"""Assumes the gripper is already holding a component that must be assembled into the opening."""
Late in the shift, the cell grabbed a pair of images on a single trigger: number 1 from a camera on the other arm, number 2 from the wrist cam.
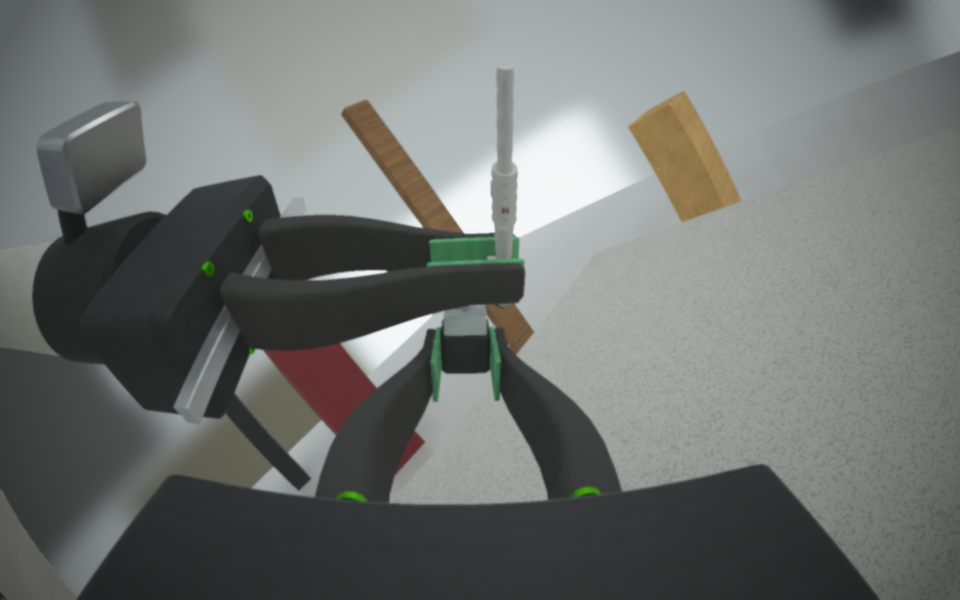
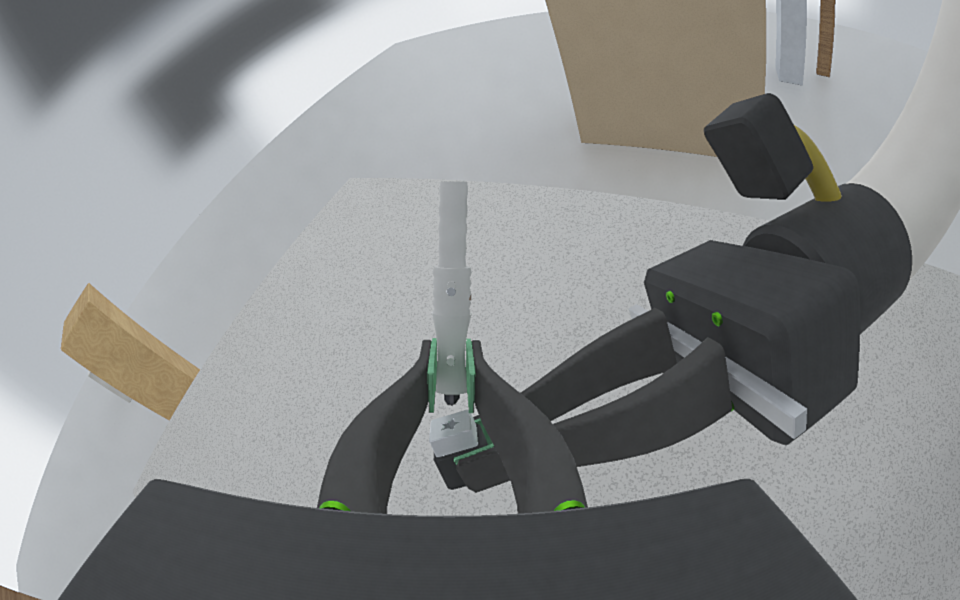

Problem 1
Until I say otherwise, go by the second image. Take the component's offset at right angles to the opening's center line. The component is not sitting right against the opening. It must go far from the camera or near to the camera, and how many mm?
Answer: Near to the camera, by 14 mm.

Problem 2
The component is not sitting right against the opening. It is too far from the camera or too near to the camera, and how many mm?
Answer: Too far from the camera, by 14 mm.

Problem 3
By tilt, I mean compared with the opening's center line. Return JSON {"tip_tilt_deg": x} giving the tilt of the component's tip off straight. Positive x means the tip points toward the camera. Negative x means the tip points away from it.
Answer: {"tip_tilt_deg": -6}

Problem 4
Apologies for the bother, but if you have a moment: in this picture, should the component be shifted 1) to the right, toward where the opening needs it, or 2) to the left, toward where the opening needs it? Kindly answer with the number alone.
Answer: 2
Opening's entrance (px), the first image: [464, 307]
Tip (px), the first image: [502, 306]
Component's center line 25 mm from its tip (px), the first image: [503, 251]
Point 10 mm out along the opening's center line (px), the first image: [464, 282]
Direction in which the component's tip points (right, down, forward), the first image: [0.02, 0.74, 0.67]
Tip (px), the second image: [451, 404]
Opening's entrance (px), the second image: [449, 424]
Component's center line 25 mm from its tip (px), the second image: [451, 346]
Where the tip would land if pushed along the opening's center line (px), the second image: [451, 405]
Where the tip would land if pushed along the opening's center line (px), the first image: [502, 308]
